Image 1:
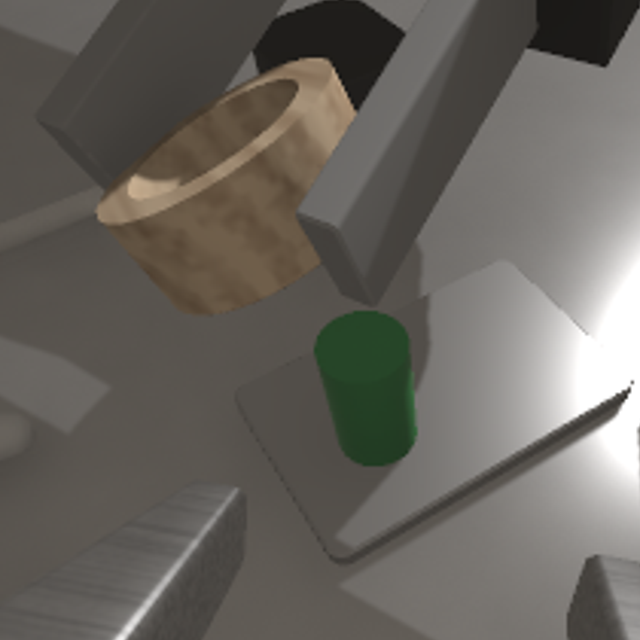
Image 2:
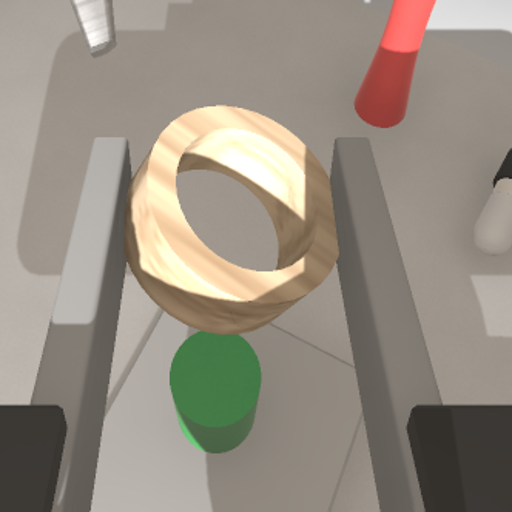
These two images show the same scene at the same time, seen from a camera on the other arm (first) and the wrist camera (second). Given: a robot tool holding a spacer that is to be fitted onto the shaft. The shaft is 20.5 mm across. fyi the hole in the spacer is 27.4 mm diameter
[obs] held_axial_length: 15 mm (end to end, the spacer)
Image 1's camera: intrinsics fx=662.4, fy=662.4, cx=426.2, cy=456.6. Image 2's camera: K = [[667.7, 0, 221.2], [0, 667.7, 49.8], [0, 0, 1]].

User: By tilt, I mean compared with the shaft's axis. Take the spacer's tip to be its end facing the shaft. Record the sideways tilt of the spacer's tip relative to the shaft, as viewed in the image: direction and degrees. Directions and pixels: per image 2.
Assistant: Left, 24°

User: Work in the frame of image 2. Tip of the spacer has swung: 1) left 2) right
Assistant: 1

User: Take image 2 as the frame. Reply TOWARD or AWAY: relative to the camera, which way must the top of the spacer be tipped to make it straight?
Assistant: TOWARD

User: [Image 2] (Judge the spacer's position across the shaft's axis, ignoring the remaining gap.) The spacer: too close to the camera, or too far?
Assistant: Too far

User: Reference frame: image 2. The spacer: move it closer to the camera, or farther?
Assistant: Closer
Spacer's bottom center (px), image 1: (275, 231)
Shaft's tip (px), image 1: (361, 345)
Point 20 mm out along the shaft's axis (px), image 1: (349, 273)
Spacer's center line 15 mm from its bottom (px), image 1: (212, 138)
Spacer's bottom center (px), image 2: (214, 233)
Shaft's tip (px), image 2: (215, 375)
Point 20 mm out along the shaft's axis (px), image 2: (214, 349)
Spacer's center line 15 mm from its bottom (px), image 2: (248, 195)
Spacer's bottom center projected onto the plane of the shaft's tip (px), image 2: (215, 305)
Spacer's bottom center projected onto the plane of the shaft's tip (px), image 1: (321, 395)

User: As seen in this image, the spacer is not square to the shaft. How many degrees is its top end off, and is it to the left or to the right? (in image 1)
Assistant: 19 degrees, to the left

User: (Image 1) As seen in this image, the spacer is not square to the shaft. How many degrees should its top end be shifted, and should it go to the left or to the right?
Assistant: 19 degrees, to the right

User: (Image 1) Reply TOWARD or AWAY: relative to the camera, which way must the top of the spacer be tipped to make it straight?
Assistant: TOWARD

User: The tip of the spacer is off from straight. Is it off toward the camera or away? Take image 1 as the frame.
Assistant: toward
